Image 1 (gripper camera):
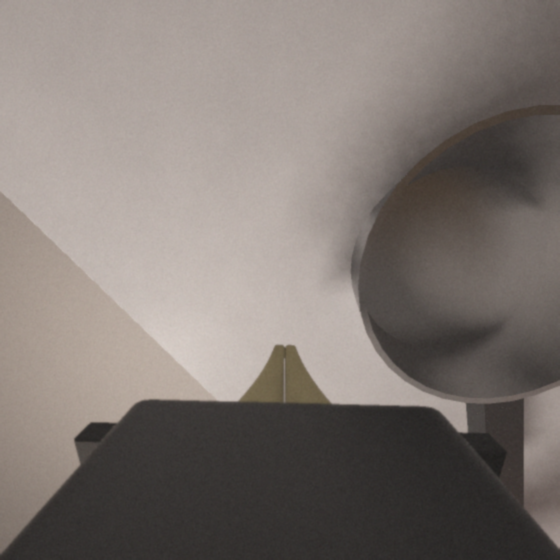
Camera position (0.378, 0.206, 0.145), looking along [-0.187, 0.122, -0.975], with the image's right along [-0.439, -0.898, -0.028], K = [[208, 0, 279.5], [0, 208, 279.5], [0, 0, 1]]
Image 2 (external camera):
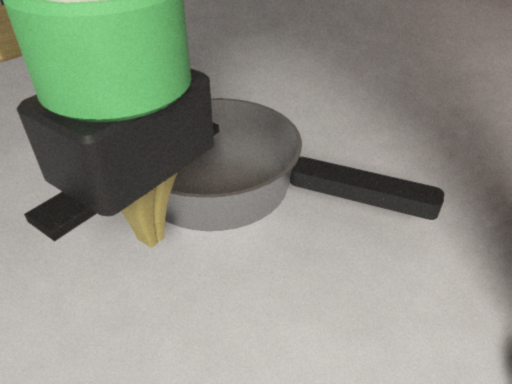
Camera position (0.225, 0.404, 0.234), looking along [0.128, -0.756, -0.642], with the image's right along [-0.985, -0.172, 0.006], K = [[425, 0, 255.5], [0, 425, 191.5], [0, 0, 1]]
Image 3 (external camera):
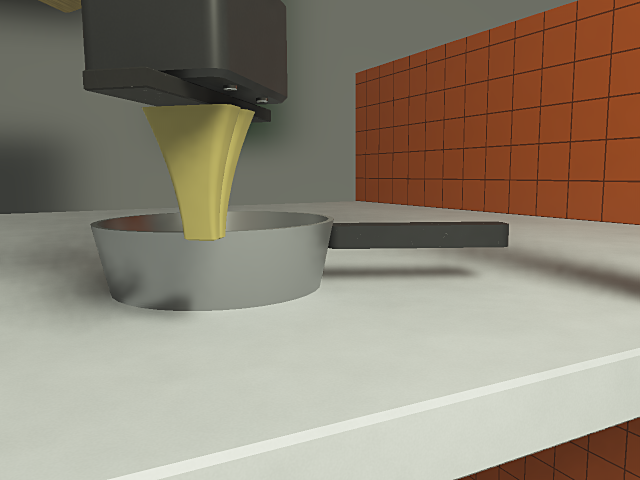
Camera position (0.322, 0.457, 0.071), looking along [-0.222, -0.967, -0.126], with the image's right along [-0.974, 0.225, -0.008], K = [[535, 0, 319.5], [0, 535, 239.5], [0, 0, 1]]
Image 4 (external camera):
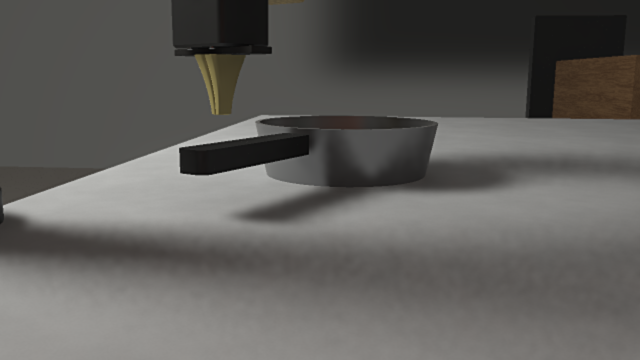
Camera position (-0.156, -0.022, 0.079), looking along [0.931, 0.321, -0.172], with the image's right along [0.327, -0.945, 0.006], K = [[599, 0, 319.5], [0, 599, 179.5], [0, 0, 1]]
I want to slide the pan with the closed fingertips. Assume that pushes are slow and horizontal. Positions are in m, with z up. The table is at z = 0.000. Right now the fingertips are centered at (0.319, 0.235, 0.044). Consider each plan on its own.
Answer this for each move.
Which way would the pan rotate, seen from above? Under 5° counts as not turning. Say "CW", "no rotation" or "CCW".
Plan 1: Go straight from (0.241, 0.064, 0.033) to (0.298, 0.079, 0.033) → CCW
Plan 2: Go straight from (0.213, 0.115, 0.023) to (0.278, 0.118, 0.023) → no rotation
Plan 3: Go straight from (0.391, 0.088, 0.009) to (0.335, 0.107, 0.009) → no rotation
